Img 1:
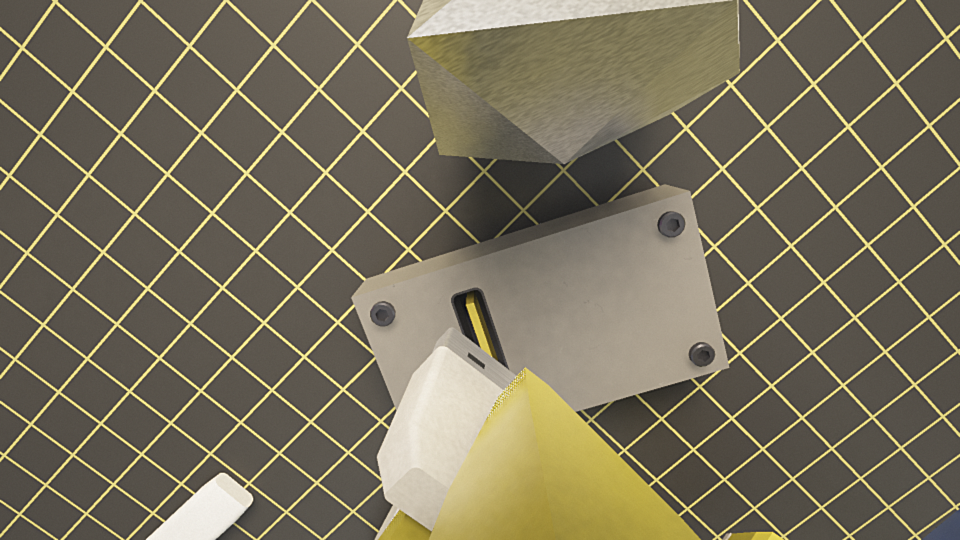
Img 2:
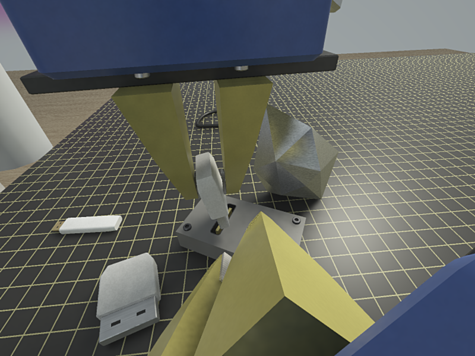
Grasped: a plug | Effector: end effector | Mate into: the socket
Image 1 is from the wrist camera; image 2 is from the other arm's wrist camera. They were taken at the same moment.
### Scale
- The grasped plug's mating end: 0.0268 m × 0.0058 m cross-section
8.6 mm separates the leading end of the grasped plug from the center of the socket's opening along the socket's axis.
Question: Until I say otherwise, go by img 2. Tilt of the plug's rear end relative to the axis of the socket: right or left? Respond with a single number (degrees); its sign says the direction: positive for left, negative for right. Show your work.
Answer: Leading end at [222, 212]
30 mm back along its center line: [208, 177]
If it were straight, that would be at [218, 175]
The difference has a component of 10.3 px left
At about 1.78 px/mm, that's 10.3 / 1.78 = 5.8 mm
Its rear end leans asin(5.8 / 30) = 11° that way, so its leading end points right
Final answer: 11

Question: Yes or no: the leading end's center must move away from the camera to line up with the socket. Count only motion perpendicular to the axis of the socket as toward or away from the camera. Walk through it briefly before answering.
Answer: Img 2: leading end at [222, 212], socket at [224, 218]
Img 1: leading end at [492, 372], socket at [484, 347]
Let g be the gap along the axis, d the offset away from img 2's camera, and s the offset to the right in img 2
s ≈ -0.3 mm
In img 2 it looks 3.8 mm out along the axis: 0.66 g + 0.75 d = 3.8
In img 1 it looks 5.1 mm out along the axis: 0.39 g - 0.62 d - 0.68 s = 5.1
Solving: g = 8.6 mm, d = -2.5 mm
Final answer: yes

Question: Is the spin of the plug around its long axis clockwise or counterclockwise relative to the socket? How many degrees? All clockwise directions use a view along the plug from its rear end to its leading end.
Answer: 33° counterclockwise

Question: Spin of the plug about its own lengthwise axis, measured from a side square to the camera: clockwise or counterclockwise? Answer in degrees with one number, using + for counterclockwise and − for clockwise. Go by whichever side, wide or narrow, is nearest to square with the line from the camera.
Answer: -10
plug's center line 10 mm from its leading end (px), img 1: [487, 401]
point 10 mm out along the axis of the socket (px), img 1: [485, 366]
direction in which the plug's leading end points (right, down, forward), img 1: [0.13, -0.38, 0.92]
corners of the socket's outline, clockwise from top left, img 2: [228, 203], [236, 205], [219, 235], [210, 231]
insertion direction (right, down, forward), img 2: [0.03, 0.79, 0.61]
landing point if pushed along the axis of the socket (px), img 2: [223, 220]
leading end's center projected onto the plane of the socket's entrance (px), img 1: [491, 355]

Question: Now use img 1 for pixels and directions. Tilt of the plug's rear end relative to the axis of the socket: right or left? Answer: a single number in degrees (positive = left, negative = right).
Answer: 8
